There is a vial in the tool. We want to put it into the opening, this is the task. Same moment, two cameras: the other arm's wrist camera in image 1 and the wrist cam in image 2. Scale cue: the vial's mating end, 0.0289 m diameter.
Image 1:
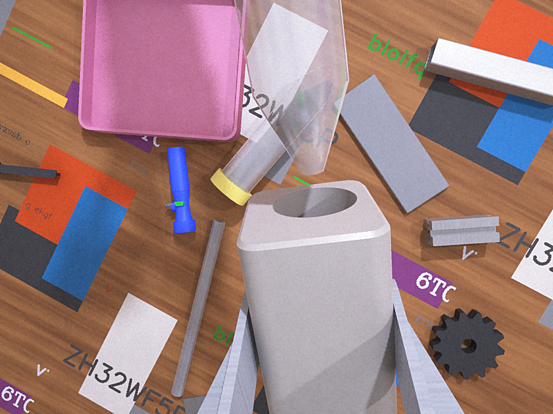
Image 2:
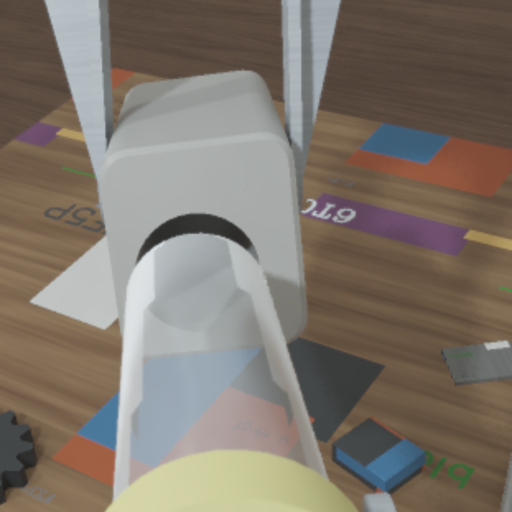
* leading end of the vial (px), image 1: [312, 171]
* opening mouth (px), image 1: [314, 201]
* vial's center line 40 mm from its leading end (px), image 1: [292, 37]
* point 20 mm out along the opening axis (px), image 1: [307, 144]
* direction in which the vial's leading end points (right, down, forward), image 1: [0.17, 0.92, 0.35]
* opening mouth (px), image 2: [197, 273]
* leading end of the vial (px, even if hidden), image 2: [192, 263]
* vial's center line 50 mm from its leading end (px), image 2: [202, 347]
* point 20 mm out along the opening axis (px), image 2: [197, 302]
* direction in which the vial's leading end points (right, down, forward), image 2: [0.04, -0.34, 0.94]
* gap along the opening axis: 12.4 mm
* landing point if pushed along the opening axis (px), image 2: [192, 246]
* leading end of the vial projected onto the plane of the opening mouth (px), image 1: [316, 207]

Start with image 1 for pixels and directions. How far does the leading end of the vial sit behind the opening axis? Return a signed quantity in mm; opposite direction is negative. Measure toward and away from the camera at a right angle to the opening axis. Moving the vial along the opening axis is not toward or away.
-6.7

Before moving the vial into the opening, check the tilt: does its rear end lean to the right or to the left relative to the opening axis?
left

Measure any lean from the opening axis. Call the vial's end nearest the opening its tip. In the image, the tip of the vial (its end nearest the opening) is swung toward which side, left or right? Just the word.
right

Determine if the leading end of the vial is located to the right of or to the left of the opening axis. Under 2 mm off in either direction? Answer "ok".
ok

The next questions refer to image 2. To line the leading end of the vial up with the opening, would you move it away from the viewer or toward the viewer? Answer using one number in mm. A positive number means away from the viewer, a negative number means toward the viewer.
6.6
